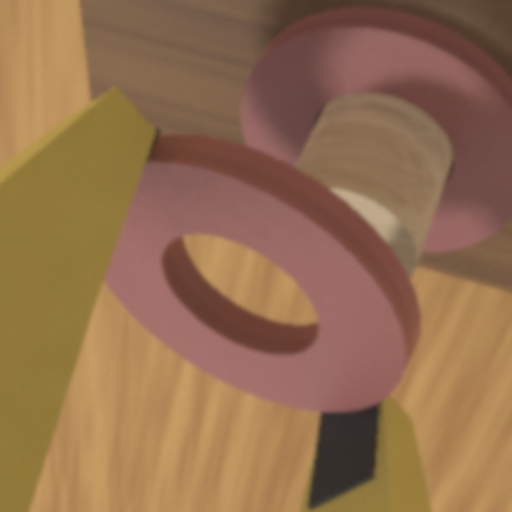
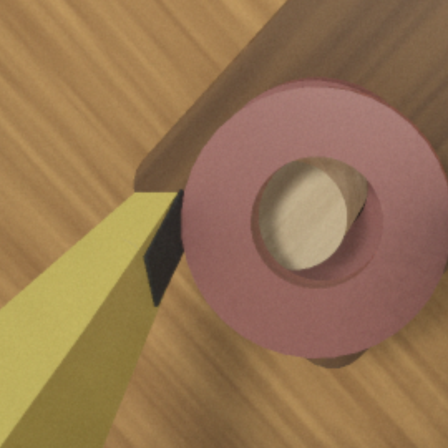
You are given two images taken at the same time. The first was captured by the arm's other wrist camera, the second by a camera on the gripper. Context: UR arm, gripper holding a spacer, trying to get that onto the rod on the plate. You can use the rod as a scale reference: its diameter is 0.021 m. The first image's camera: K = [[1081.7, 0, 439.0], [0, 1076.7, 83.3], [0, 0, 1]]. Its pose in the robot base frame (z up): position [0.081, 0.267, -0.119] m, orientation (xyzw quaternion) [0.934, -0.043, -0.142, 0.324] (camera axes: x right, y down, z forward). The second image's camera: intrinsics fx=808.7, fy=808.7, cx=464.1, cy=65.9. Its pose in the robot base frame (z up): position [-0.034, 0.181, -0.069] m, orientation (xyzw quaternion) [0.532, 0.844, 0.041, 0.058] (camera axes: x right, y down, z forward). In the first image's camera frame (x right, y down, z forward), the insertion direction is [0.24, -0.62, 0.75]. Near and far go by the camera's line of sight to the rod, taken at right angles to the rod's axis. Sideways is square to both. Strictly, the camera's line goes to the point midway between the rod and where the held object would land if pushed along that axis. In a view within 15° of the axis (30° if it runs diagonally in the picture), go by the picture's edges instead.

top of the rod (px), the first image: (342, 243)
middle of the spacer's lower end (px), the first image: (259, 266)
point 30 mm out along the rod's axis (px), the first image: (264, 431)
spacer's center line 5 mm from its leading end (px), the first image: (239, 296)
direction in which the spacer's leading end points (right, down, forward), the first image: [0.37, -0.61, 0.70]
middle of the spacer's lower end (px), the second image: (322, 216)
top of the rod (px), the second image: (291, 215)
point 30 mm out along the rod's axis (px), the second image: (237, 278)
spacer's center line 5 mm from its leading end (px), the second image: (317, 222)
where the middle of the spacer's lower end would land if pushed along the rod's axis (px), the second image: (335, 198)
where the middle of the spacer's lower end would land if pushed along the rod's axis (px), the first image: (287, 209)
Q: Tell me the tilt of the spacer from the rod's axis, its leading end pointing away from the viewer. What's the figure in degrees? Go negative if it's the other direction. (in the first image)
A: -4.3
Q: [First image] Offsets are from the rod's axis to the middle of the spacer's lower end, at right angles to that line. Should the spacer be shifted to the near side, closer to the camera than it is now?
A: No
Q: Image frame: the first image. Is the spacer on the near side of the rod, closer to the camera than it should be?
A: Yes
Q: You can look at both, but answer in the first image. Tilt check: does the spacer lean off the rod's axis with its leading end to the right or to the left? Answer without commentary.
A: right
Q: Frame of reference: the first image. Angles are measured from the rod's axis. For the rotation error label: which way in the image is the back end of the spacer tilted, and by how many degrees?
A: Left, 6.7°
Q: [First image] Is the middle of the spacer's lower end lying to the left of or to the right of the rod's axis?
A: left
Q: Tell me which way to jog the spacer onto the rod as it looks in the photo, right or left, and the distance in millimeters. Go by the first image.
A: Right, 8.8 millimeters
